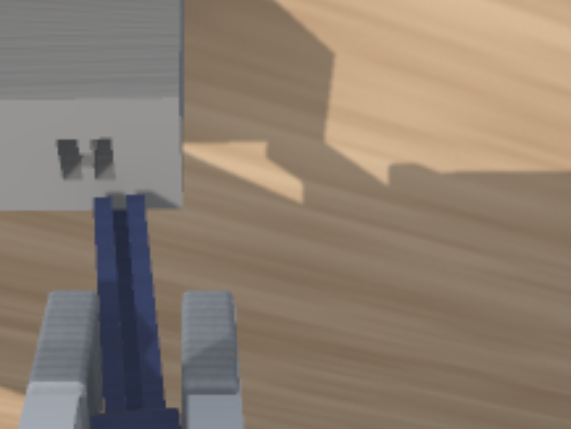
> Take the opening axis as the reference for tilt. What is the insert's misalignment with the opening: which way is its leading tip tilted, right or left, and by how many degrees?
Left, 5.8 degrees
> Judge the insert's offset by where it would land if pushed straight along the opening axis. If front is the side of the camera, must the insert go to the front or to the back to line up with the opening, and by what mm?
To the front, 7.8 mm.
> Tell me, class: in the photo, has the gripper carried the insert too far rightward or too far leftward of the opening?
It has carried it too far rightward.
